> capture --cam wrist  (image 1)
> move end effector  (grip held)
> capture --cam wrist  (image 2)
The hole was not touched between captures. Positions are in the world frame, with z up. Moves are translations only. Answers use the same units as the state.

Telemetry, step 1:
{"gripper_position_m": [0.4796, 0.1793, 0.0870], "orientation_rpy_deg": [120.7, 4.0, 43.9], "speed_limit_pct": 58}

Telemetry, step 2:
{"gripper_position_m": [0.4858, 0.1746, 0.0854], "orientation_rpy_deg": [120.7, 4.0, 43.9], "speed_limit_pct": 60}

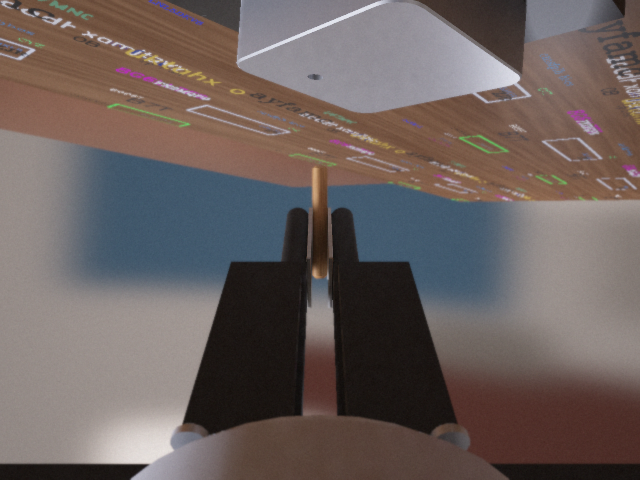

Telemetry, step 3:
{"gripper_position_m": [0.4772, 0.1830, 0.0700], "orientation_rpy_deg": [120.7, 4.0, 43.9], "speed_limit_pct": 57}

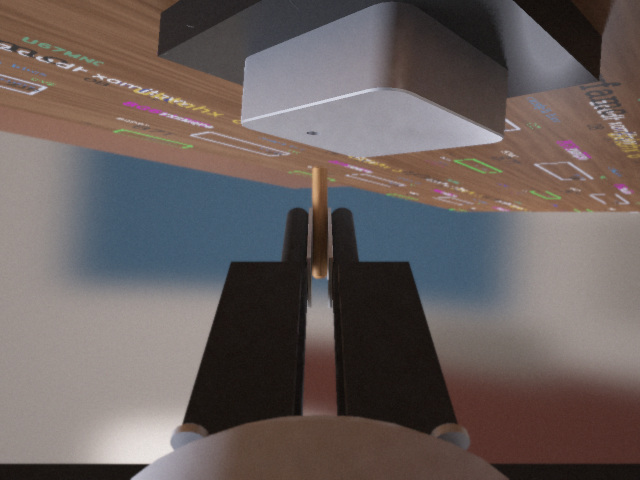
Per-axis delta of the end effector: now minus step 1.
[-0.0024, 0.0037, -0.0170]
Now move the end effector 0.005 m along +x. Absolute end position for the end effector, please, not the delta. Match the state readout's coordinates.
[0.4822, 0.1830, 0.0700]
